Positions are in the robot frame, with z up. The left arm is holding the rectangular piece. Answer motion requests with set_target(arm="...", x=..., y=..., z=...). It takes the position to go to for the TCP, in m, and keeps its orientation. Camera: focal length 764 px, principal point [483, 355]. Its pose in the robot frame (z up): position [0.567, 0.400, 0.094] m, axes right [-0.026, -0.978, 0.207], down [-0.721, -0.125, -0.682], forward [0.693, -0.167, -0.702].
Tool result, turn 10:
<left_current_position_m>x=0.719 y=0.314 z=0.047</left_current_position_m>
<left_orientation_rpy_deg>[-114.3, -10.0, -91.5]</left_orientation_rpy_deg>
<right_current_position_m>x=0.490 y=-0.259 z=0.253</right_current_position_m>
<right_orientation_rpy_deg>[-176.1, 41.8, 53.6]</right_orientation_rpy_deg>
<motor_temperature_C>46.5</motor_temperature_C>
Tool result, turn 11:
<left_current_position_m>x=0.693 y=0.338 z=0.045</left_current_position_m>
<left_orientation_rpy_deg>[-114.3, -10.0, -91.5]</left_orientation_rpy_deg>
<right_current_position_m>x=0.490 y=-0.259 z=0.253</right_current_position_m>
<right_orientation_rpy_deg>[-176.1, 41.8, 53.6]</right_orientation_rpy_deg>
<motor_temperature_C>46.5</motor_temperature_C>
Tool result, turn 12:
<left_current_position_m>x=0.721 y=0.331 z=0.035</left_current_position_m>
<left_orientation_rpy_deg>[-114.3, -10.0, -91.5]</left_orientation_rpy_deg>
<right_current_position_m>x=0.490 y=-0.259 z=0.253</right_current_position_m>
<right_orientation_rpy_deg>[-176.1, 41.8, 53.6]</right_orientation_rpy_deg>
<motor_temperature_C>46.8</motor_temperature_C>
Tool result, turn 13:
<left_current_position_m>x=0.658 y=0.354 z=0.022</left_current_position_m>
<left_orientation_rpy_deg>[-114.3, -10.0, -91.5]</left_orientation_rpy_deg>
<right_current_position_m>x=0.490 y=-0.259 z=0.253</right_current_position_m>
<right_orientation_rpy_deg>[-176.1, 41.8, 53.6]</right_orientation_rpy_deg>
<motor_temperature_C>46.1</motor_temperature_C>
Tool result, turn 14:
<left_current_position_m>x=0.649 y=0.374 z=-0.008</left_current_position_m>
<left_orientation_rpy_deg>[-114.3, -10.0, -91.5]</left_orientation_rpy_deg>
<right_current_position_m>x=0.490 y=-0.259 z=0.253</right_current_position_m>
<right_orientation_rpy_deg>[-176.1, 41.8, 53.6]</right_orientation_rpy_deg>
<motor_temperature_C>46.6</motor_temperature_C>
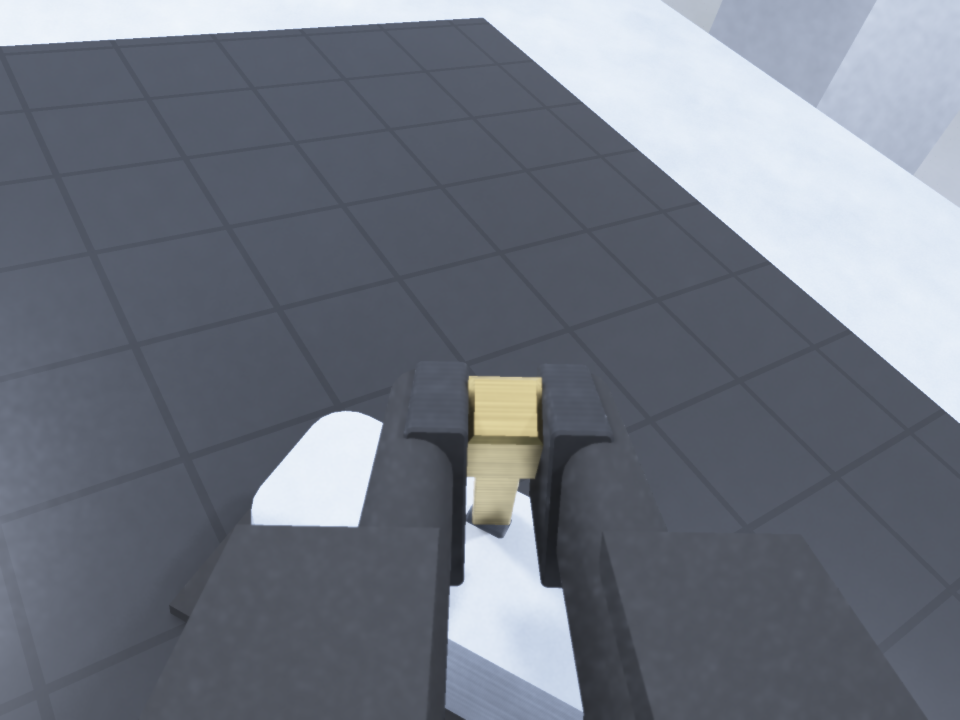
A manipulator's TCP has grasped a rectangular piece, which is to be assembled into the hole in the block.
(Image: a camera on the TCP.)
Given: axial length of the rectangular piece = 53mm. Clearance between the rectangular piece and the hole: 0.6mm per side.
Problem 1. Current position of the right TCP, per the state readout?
x=0.490 y=-0.259 z=0.253
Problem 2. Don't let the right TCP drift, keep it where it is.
set_target(arm="right", x=0.490, y=-0.259, z=0.253)
